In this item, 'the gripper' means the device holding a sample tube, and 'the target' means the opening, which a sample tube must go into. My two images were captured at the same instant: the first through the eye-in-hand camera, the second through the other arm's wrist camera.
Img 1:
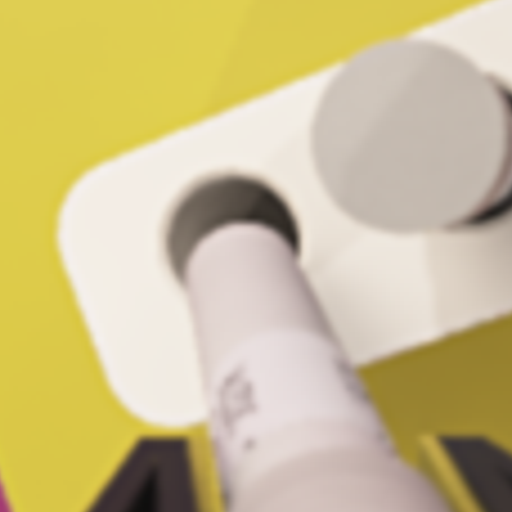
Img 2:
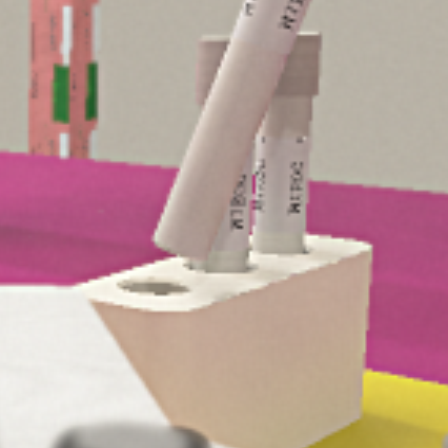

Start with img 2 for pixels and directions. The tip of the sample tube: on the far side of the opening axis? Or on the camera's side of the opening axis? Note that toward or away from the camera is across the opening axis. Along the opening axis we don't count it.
Camera's side
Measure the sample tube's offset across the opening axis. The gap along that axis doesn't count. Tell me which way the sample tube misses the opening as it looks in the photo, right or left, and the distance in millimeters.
Right, 4.6 millimeters
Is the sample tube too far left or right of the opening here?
right
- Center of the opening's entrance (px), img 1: (231, 245)
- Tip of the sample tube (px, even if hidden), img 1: (242, 279)
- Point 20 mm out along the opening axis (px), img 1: (187, 251)
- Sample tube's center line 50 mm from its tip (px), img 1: (287, 414)
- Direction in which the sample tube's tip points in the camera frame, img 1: [0.00, -0.29, 0.96]
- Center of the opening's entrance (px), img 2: (156, 285)
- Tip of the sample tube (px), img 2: (178, 252)
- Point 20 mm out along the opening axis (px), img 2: (159, 197)
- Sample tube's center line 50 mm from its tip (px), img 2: (264, 35)
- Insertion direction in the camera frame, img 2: [0.01, 0.97, 0.23]
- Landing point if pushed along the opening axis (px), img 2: (177, 287)
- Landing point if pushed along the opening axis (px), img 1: (257, 275)
